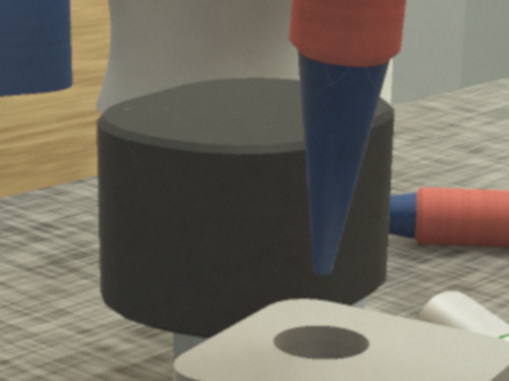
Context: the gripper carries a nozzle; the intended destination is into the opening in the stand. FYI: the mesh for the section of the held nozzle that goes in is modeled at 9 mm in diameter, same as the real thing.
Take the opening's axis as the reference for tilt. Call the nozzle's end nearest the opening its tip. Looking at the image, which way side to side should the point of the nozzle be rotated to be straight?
Right
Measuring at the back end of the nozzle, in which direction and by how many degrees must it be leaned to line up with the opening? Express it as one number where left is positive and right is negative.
+3°
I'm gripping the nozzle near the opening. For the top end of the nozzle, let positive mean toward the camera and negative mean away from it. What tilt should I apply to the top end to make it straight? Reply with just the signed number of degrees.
-3
